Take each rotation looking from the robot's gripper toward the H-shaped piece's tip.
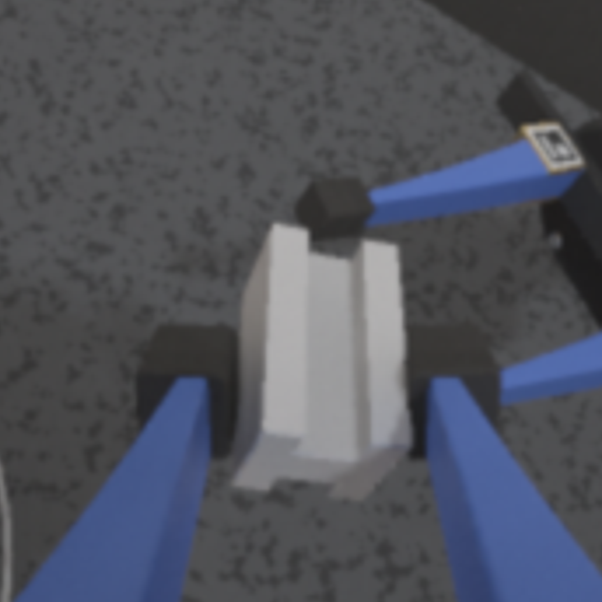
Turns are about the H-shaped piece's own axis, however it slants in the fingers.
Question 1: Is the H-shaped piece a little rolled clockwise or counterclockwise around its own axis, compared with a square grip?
clockwise
